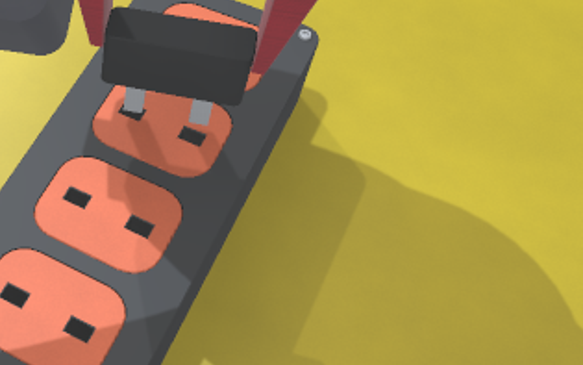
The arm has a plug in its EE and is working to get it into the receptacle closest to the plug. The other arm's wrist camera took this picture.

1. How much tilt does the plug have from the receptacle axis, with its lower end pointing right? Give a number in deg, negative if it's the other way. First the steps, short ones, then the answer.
Lower end at [165, 114]
30 mm back along its center line: [176, 55]
If it were straight, that would be at [176, 55]
The difference has a component of 0.0 px left
At about 3.26 px/mm, that's 0.0 / 3.26 = 0.0 mm
Its rear end leans asin(0.0 / 30) = 0° that way
Answer: 0
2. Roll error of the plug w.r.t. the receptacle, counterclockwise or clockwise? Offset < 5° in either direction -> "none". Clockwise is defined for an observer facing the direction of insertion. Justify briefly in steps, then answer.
Across its lower end, its midline runs from [124, 106] to [208, 122]
Matched to the receptacle, that would run from [127, 98] to [205, 130]
So it's rolled about 15° counterclockwise
Answer: counterclockwise
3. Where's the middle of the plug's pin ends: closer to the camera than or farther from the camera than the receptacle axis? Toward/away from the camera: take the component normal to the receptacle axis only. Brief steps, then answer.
Lower end at [165, 114], receptacle at [161, 123]
Gap along the axis ≈ 2.8 mm
Pushed straight in, it lands at [164, 119]
Its miss has a component of 4.8 px farther from the camera
Scale that way ≈ 2.29 px/mm
Offset = 4.8 / 2.29 = 2.1 mm
Answer: farther
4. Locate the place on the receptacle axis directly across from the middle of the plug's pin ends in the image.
[162, 118]
